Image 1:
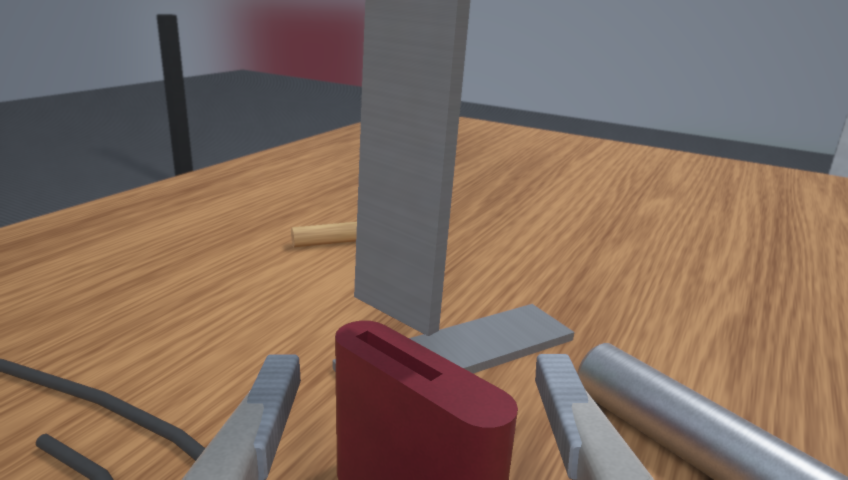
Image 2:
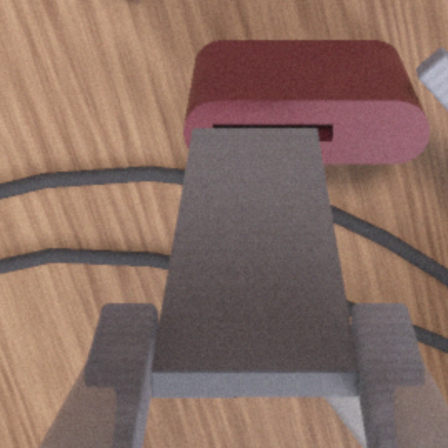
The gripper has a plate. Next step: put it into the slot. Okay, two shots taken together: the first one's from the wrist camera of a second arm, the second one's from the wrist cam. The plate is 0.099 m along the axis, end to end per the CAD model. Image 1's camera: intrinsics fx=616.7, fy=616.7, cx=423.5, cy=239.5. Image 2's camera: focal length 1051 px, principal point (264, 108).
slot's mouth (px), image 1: (397, 354)
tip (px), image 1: (394, 313)
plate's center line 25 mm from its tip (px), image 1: (400, 224)
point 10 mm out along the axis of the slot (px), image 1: (398, 321)
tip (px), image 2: (254, 136)
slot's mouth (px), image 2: (272, 132)
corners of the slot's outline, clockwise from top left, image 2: (212, 123), (333, 123), (332, 141), (212, 141)
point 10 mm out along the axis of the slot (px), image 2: (273, 149)
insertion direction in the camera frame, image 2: [-0.01, -0.35, 0.94]
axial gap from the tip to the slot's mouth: 9.3 mm
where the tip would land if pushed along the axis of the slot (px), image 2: (254, 121)
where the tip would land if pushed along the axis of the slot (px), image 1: (393, 344)
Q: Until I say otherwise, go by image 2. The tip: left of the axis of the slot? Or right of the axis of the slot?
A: left
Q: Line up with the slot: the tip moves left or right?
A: right
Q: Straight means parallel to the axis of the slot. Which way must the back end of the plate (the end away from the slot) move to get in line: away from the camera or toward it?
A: Away from the camera
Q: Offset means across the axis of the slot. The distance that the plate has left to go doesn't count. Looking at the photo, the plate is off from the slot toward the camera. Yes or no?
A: Yes
